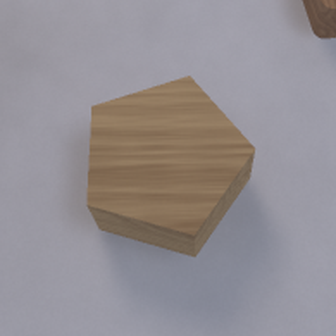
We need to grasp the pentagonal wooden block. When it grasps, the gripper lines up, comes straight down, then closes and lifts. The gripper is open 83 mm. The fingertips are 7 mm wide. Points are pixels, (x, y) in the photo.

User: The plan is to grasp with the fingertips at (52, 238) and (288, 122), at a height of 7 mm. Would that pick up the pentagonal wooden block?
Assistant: Yes
